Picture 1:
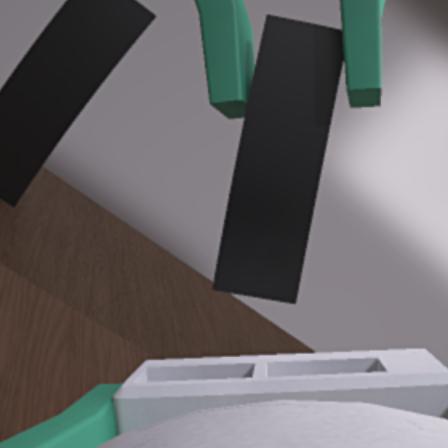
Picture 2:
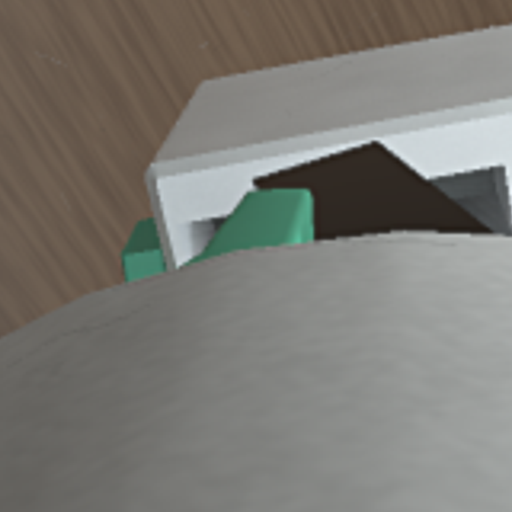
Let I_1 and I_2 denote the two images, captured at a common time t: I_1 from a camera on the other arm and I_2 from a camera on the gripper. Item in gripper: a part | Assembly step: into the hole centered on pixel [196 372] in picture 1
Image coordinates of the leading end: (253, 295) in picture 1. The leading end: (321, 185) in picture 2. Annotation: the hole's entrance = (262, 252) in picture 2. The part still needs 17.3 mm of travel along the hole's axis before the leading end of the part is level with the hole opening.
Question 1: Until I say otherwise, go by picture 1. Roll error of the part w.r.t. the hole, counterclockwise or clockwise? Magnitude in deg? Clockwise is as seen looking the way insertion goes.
4° counterclockwise
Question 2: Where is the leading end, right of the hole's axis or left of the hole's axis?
Right
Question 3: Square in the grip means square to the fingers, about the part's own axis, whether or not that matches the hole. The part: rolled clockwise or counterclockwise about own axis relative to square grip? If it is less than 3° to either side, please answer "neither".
Counterclockwise
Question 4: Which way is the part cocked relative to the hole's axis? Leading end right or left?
Left
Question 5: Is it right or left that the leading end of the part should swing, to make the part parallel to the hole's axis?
Right
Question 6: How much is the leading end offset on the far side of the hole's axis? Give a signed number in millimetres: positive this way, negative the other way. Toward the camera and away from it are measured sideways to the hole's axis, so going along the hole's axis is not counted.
14.0
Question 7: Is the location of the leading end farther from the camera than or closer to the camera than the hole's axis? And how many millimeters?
14.0 mm farther
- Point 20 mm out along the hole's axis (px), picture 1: (190, 294)
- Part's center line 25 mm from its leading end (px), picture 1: (270, 205)
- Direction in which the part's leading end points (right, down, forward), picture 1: [-0.19, 0.97, 0.17]
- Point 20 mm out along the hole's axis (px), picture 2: (254, 289)
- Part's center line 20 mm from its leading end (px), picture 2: (345, 213)
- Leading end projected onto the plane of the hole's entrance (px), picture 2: (324, 160)
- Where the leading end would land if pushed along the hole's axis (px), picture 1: (256, 357)
